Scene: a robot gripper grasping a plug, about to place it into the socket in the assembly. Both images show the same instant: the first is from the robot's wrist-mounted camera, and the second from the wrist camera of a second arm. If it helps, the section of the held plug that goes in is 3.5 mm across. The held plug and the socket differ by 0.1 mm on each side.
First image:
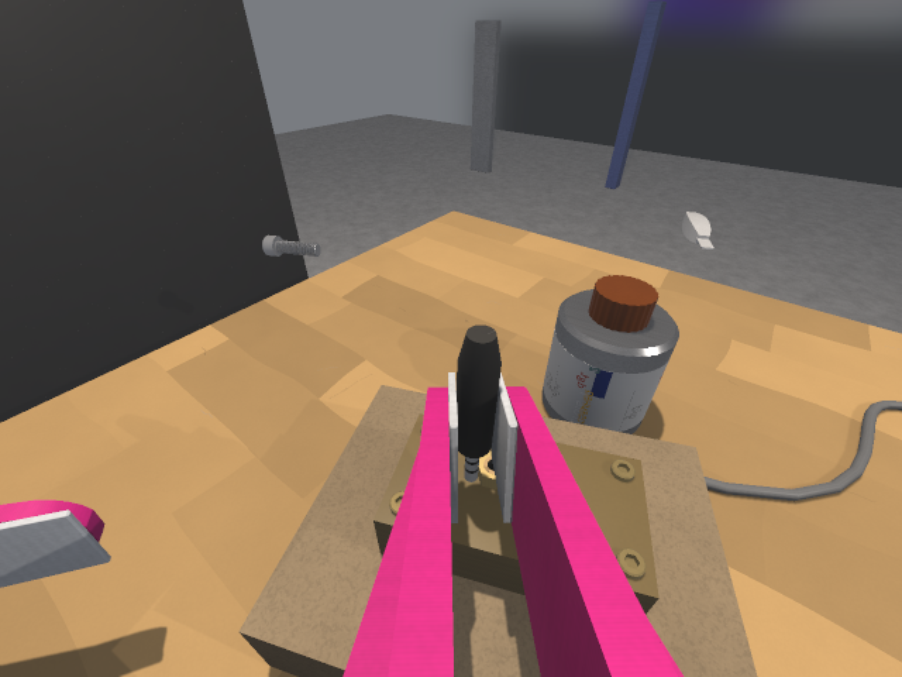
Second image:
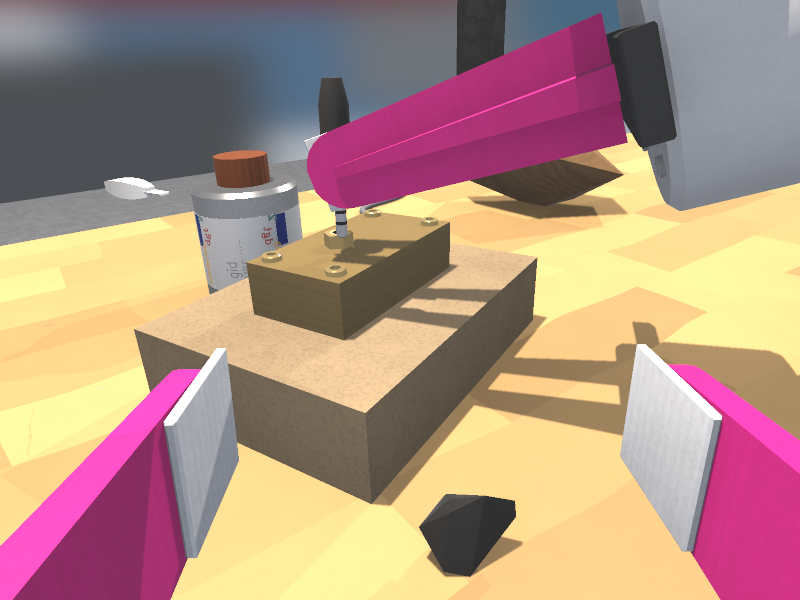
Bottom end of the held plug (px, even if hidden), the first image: (470, 477)
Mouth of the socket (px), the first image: (494, 465)
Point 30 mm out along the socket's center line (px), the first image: (504, 383)
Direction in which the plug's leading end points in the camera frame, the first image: [-0.01, 0.79, 0.61]
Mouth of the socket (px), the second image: (338, 232)
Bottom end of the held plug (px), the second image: (342, 236)
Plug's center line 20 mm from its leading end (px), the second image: (337, 172)
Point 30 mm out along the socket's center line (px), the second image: (330, 137)
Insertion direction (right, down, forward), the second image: [0.03, 0.91, 0.41]
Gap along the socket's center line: 0.8 mm
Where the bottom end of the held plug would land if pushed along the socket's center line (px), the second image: (342, 239)
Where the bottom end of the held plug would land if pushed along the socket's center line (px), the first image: (470, 478)
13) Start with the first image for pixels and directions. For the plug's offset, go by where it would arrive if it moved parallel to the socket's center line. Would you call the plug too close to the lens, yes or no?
Yes
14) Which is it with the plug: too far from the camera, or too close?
Too close to the camera, 5.1 mm.
